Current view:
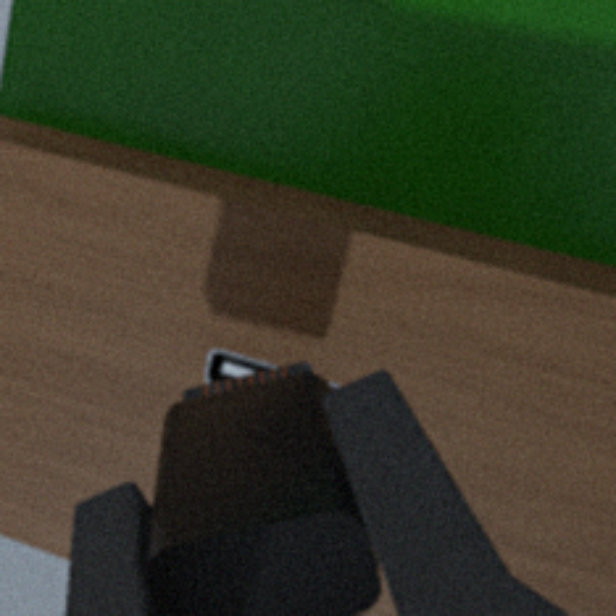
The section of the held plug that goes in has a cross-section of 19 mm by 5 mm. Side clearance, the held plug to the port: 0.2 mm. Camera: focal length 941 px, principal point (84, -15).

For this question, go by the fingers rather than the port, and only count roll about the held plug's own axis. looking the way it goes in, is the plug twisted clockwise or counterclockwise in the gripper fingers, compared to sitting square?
clockwise
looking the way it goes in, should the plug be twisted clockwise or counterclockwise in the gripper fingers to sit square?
counterclockwise
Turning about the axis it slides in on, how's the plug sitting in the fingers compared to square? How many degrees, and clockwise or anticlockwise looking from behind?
10.7 degrees clockwise
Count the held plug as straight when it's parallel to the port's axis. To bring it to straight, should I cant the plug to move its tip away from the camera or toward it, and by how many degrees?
Tip toward the camera, 6.5°
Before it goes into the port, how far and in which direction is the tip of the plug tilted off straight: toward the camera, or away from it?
6.5° away from the camera
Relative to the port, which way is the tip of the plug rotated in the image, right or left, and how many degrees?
Left, 7.1 degrees
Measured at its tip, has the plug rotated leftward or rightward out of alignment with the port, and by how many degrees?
Leftward, 7.1°
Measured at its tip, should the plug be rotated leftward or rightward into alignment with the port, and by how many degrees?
Rightward, 7.1°
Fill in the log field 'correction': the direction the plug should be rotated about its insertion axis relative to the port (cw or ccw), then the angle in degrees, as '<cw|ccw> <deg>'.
cw 27.2
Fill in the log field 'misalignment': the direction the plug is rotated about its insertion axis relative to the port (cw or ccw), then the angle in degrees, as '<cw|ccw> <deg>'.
ccw 27.2
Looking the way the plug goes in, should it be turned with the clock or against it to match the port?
With it
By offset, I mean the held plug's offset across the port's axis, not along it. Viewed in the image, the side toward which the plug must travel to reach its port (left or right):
Right
